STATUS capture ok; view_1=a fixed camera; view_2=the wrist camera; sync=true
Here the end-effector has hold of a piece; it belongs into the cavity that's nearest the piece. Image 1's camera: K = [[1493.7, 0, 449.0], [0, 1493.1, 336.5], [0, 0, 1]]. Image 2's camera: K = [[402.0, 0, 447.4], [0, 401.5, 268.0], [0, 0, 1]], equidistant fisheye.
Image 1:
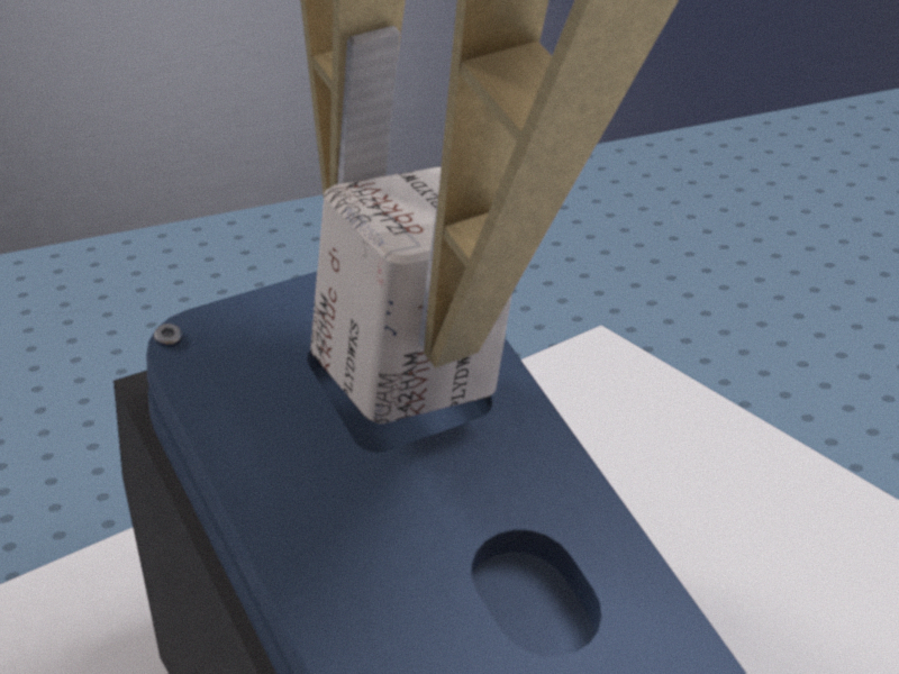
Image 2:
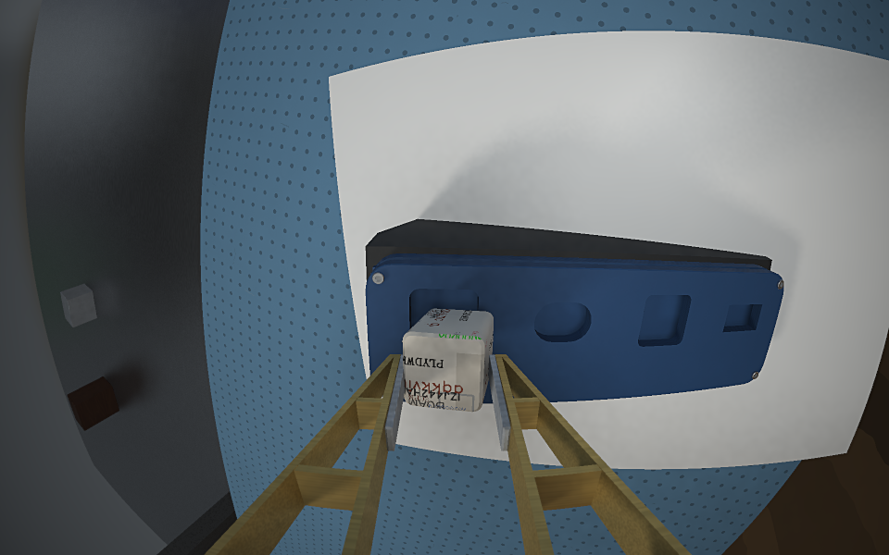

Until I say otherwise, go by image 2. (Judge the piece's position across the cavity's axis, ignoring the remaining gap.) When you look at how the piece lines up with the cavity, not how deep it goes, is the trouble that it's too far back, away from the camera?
Yes
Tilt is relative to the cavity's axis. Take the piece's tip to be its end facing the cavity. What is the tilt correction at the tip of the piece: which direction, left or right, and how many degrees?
Left, 11°
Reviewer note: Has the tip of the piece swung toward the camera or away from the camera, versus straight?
The tip has swung 8° away from the camera.
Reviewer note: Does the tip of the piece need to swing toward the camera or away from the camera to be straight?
The tip needs to swing 8° toward the camera.
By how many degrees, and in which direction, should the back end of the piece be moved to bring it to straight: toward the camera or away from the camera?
8°, away from the camera
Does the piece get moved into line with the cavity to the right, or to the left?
left
